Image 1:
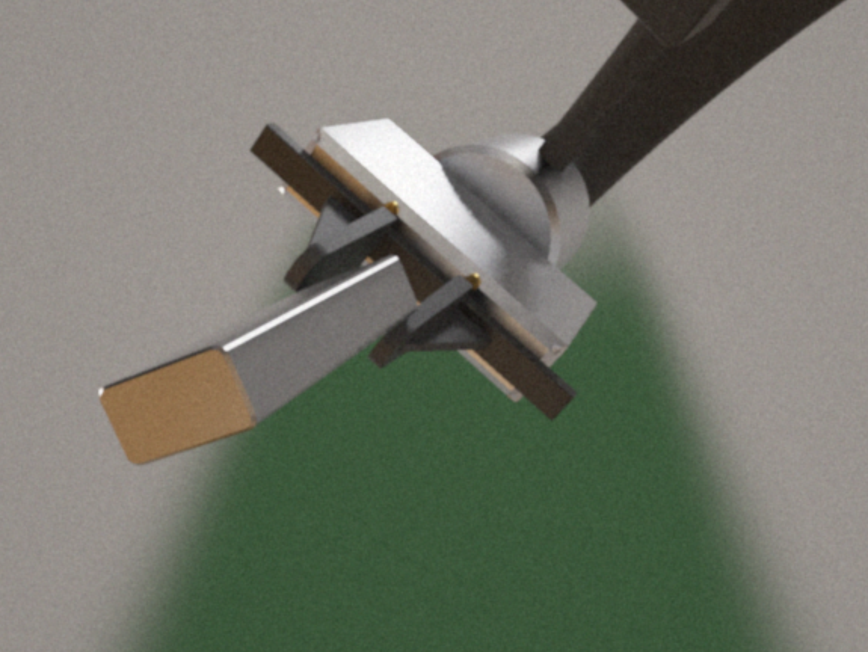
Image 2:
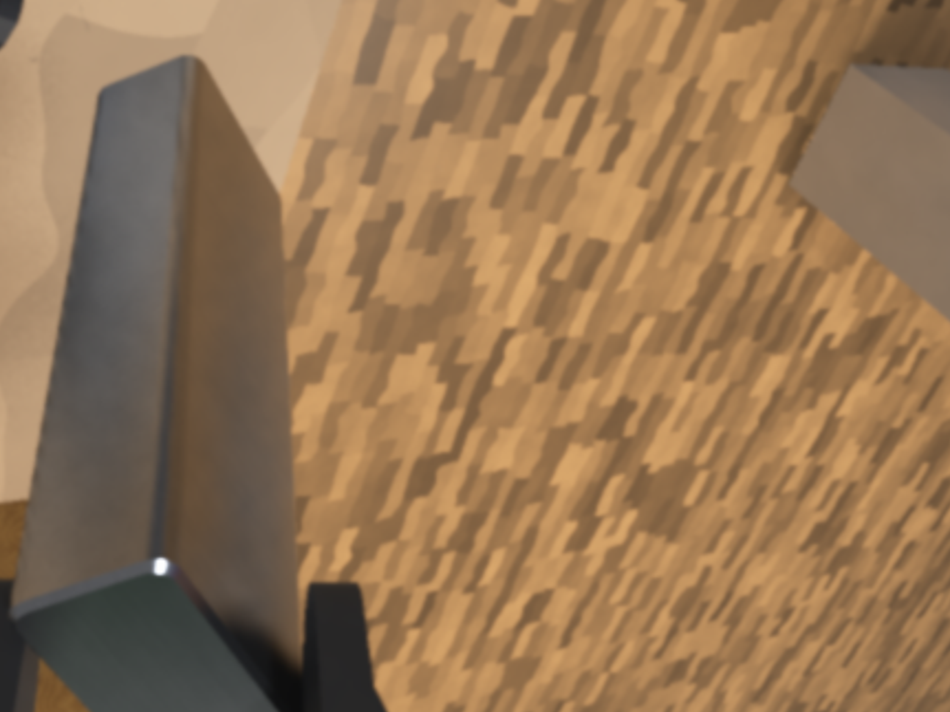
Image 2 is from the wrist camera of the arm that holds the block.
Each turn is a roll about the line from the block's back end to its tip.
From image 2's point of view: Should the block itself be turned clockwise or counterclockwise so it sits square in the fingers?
clockwise
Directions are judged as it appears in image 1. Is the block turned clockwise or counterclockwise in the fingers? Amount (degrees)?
clockwise, 28 deg
